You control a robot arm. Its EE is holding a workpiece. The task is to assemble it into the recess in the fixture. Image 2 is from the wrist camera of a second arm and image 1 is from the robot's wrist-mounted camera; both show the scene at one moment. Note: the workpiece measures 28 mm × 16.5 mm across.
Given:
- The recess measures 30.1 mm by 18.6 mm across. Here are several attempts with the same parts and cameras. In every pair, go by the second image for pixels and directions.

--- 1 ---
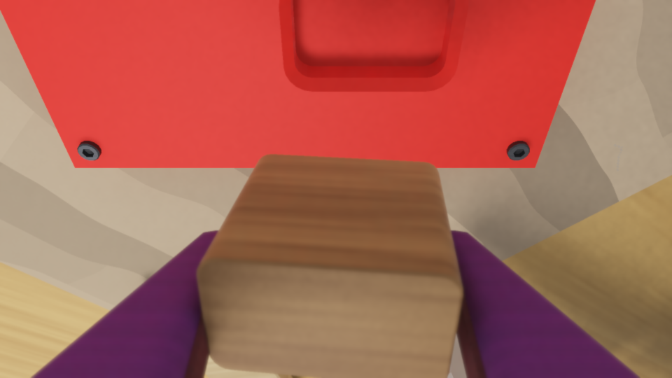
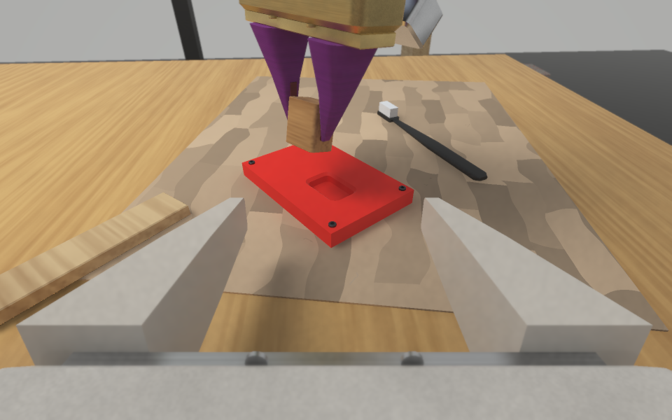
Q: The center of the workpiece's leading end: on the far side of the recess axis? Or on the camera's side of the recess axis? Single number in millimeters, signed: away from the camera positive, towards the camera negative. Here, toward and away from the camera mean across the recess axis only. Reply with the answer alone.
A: -4
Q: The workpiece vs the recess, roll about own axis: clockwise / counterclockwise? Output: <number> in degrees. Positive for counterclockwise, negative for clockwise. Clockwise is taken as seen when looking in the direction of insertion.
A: 0
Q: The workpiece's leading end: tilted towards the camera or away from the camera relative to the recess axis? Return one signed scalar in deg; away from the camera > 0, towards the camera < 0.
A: -13
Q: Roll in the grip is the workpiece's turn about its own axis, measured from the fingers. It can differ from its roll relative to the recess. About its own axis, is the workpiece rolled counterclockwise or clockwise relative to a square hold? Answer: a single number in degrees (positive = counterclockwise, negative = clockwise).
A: -1
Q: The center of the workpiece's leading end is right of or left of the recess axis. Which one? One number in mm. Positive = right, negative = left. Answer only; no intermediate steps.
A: -14
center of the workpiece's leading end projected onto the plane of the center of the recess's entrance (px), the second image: [310, 188]
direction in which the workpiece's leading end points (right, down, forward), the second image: [-0.12, 0.91, 0.39]

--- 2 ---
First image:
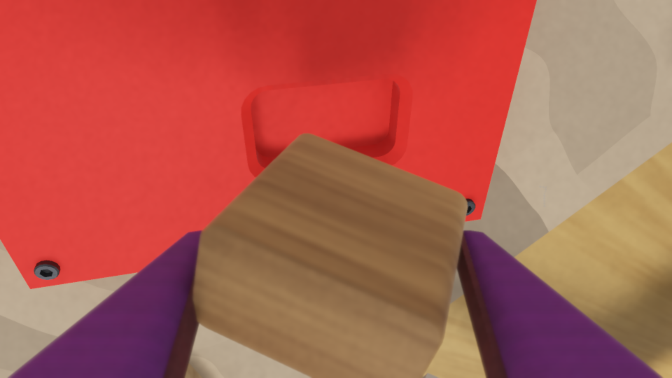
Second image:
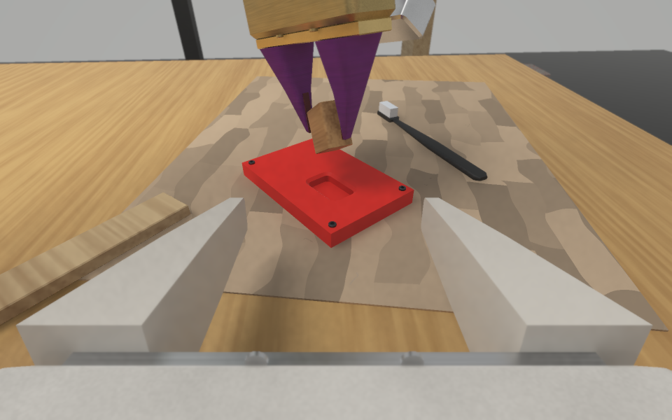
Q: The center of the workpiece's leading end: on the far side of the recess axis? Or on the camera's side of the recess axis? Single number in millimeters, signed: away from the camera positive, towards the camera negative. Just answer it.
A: +1
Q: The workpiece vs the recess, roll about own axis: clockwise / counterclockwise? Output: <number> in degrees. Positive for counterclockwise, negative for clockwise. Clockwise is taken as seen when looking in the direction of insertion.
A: -15
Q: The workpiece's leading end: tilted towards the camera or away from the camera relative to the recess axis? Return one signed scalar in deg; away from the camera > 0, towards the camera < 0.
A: -30
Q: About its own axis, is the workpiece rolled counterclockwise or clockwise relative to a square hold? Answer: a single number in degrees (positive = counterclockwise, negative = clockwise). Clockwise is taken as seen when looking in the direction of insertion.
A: -15
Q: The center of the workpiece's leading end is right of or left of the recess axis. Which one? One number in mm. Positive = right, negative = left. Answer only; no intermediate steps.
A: +2
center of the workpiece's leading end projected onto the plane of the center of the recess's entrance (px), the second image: [333, 184]
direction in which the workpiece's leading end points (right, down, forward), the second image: [0.21, 0.97, 0.11]

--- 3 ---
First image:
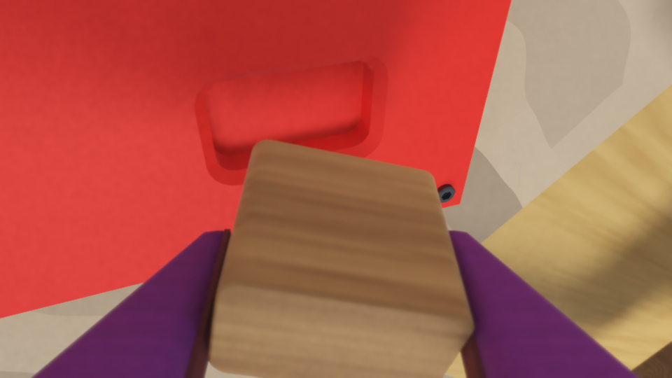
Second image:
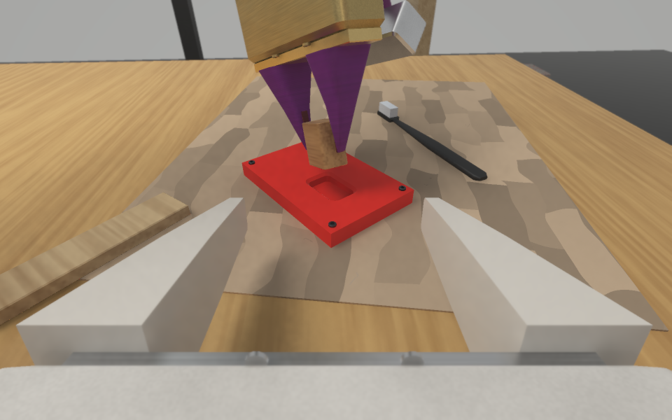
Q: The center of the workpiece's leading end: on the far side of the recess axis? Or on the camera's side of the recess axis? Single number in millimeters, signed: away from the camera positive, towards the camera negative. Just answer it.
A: -3
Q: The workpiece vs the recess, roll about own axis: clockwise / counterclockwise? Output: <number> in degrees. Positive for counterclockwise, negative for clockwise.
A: -13
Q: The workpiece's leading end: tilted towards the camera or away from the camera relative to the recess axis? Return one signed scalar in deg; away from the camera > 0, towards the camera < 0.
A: -18
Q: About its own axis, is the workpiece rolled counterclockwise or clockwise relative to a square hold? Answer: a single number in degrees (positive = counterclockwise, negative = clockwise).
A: -13
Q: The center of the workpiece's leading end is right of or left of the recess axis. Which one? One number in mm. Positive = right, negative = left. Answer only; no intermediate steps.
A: -2
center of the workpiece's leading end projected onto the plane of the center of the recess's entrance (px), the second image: [328, 187]
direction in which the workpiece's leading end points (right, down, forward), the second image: [0.16, 0.93, 0.32]

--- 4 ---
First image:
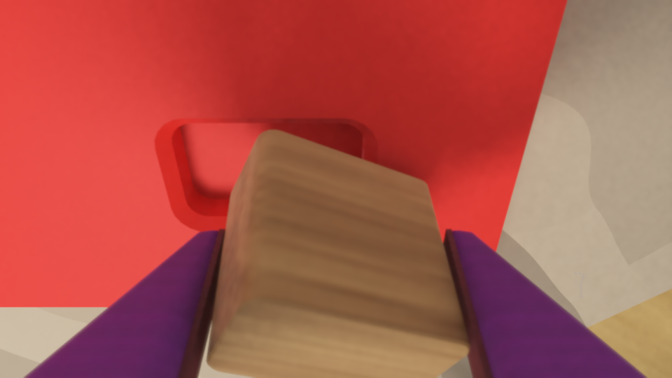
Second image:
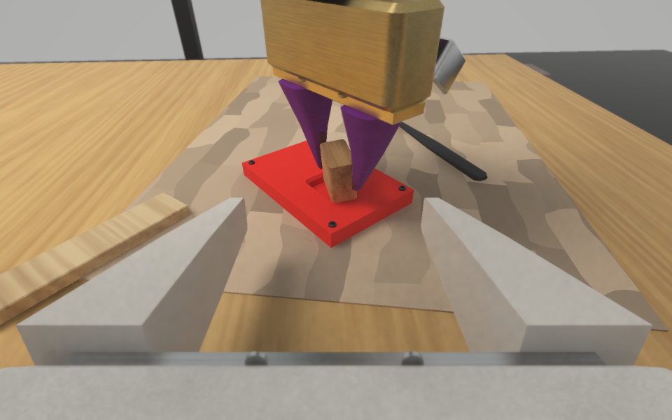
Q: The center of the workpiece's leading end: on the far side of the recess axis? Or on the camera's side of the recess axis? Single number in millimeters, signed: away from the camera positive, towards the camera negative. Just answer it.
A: -8
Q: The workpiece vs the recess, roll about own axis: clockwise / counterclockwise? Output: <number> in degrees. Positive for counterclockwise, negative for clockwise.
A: -26
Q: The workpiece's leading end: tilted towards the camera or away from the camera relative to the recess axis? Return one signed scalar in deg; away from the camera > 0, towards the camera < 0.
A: +6
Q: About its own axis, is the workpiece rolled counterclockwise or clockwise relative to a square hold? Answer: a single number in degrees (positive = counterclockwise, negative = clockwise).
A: -26
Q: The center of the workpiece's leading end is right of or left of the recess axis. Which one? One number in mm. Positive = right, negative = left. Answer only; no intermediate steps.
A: +6
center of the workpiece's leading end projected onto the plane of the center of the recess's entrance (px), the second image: [339, 191]
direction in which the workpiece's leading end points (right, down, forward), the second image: [0.07, 0.73, 0.68]

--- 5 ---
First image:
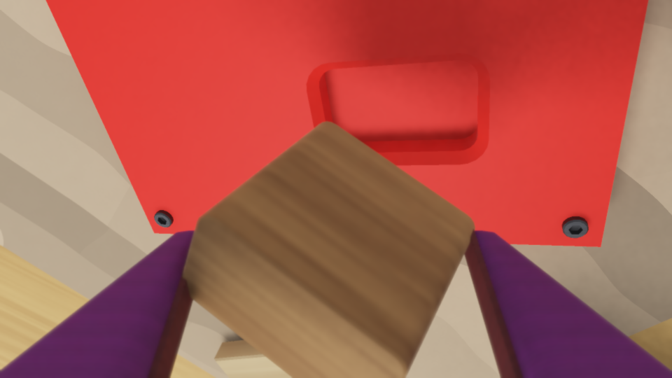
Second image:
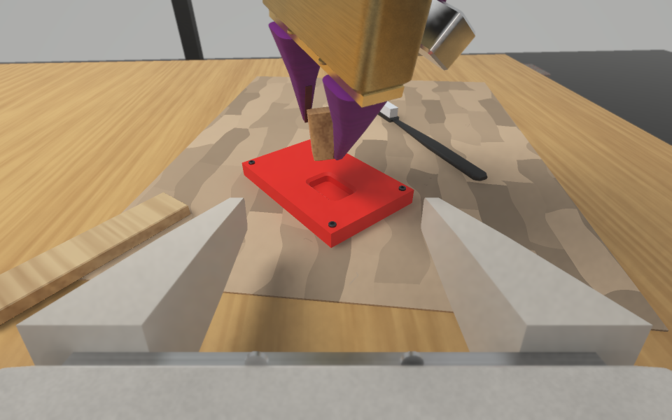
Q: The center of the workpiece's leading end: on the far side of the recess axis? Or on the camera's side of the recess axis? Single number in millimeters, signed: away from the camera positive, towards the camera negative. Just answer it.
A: -2
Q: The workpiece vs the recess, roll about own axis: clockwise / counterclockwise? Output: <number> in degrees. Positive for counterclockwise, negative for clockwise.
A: -32
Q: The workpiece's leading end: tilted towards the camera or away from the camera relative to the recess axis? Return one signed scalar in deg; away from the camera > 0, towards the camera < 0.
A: -14
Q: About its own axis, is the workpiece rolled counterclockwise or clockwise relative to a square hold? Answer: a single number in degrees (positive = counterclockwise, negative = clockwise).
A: -24
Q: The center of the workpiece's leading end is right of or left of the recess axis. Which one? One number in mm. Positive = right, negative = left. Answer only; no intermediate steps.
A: -3
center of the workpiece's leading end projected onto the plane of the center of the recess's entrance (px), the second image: [326, 187]
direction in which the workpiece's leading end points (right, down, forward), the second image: [0.10, 0.92, 0.38]
